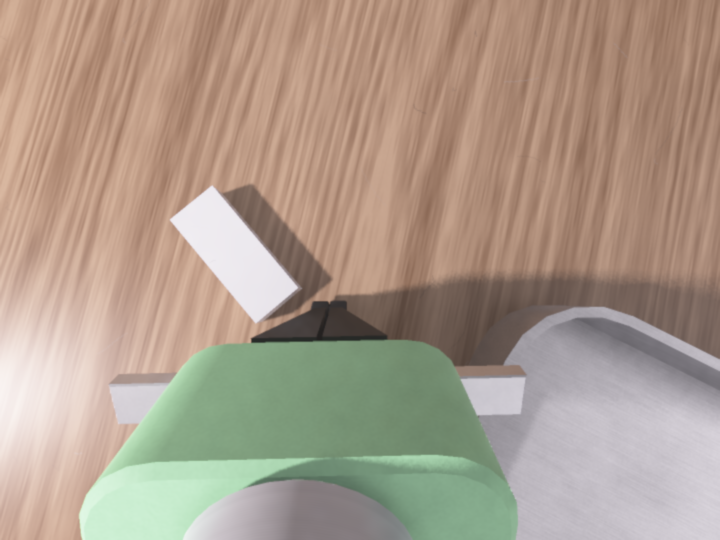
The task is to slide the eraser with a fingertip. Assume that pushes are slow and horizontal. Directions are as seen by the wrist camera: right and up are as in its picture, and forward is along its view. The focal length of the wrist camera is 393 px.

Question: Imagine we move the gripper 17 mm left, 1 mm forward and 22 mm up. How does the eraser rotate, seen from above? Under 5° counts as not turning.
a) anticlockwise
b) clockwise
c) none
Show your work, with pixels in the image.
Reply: The push goes from (330, 318) to (289, 265).
In the image, it goes mostly up.
The center of mass is at (238, 255).
The push's line passes right of the center of mass.
Pushing up, right of the center of mass, turns it counterclockwise.
Answer: a
